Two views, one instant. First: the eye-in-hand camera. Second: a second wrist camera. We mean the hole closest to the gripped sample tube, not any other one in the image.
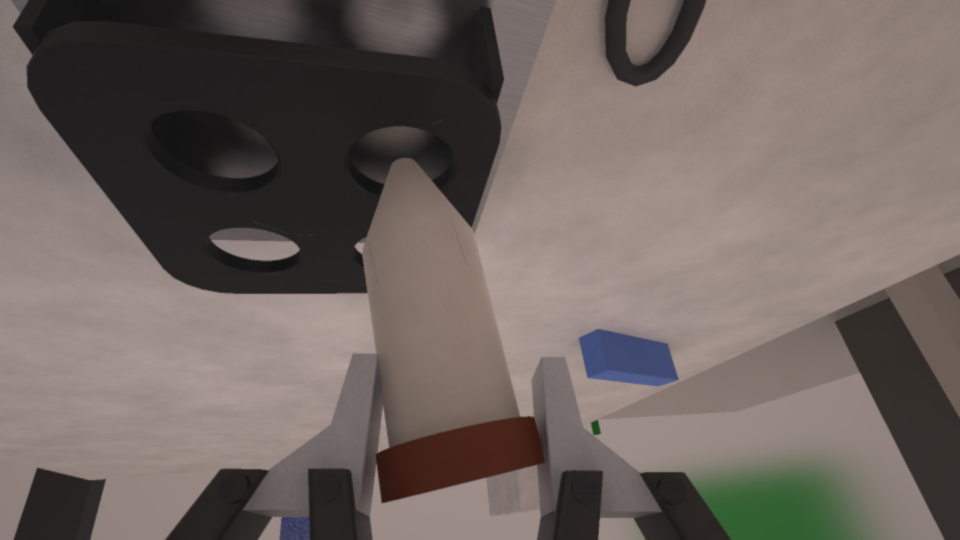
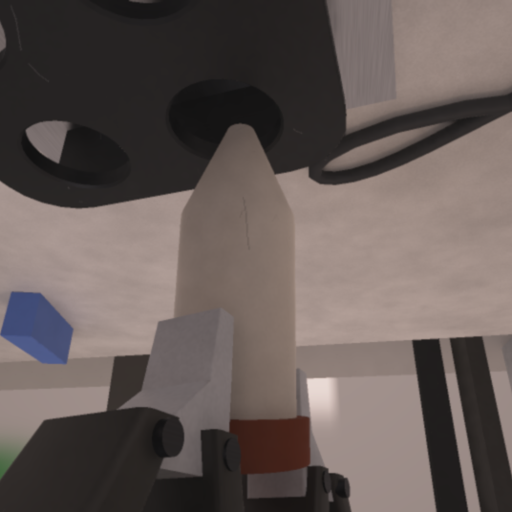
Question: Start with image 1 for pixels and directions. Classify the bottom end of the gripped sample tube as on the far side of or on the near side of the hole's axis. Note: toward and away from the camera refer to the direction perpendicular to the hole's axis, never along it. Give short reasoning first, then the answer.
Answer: Image 1: leading end at [403, 166], hole at [402, 168]
Image 2: leading end at [241, 131], hole at [225, 125]
Let g be the gap along the axis, d the offset away from image 1's camera, and s the offset to the right in image 1
s ≈ 0.4 mm
In image 1 it looks -0.7 mm out along the axis: 0.75 g + 0.66 d = -0.7
In image 2 it looks 4.1 mm across the axis (right is positive): -0.88 d + 0.48 s = 4.1
Solving: g = 3.0 mm, d = -4.4 mm
So: Near side
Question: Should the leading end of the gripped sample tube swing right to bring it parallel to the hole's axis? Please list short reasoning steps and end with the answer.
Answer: Leading end at [403, 166]
50 mm back along its center line: [440, 351]
If it were straight, that would be at [409, 350]
The difference has a component of 30.8 px right
At about 4.75 px/mm, that's 30.8 / 4.75 = 6.5 mm
Its tail end leans asin(6.5 / 50) = 7° that way, so its leading end points left
So: Yes
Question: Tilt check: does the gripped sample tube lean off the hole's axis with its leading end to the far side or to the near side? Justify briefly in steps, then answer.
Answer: If it were straight, the gripped sample tube would be seen about 48° from end-on
It's seen about 52° from end-on
Its tail end leans 52 - 48 = 4° to the far side, so its leading end points to the near side
So: Near side
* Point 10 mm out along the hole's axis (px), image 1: [403, 198]
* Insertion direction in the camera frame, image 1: [-0.10, -0.87, 0.48]
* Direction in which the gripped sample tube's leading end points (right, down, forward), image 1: [-0.22, -0.89, 0.40]
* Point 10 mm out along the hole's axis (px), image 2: [223, 156]
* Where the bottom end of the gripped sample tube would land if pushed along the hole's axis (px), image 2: [241, 122]
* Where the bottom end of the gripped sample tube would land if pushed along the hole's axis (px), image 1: [403, 157]
